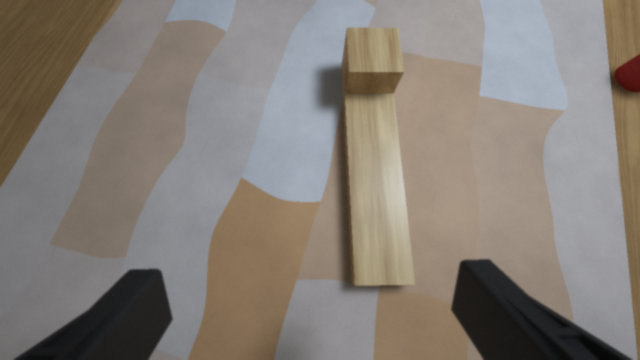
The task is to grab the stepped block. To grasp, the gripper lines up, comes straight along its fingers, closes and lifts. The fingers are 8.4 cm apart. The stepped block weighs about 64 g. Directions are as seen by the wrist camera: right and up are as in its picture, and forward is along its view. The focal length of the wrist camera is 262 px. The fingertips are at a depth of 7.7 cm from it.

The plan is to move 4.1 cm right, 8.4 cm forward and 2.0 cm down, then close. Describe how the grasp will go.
It's held firmly, and lifts cleanly.

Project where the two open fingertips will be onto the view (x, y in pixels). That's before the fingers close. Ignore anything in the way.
(315, 267) and (450, 263)

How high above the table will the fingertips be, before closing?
1.1 cm

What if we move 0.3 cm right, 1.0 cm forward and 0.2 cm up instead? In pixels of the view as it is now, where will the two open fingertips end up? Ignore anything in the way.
(196, 274) and (449, 266)
